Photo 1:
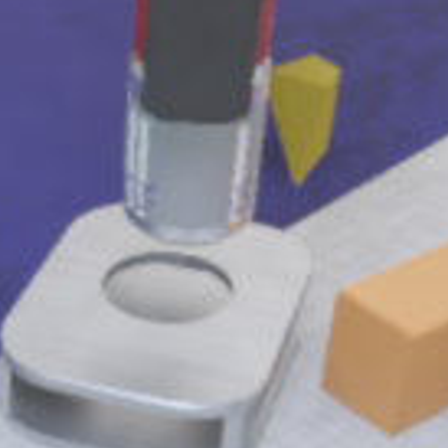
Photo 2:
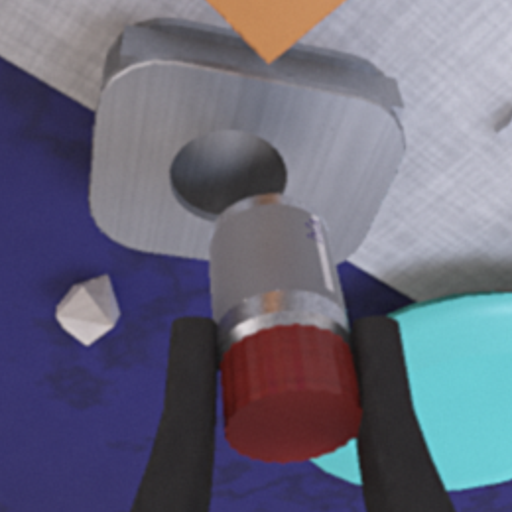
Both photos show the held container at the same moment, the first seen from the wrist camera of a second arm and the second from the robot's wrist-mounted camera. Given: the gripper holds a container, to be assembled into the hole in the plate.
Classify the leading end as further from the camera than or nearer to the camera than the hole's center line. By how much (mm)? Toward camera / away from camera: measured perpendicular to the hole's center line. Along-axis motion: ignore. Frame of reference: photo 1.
nearer, 7.2 mm
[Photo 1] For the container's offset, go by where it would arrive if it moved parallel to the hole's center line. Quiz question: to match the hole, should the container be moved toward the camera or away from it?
Away from it
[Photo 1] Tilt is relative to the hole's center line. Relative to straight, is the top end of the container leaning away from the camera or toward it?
It leans 3 degrees toward the camera.
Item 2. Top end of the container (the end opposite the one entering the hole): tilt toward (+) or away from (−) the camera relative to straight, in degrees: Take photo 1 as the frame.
3°
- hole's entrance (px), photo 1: (167, 286)
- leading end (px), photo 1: (187, 216)
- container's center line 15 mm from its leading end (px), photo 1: (193, 140)
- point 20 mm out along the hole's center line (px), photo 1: (174, 192)
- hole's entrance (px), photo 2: (228, 179)
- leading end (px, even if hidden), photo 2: (267, 232)
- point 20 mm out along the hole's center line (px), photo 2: (229, 246)
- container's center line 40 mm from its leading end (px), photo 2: (291, 410)
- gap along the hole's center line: 19.3 mm
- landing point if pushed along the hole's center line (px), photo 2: (262, 169)
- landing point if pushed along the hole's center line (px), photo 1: (179, 308)
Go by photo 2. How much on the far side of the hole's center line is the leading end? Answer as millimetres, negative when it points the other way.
-2.4
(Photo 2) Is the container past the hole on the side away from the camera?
No
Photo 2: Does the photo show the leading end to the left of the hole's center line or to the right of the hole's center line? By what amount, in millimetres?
right, 7.3 mm
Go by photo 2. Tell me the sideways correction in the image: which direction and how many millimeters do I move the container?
Left, 7.3 mm
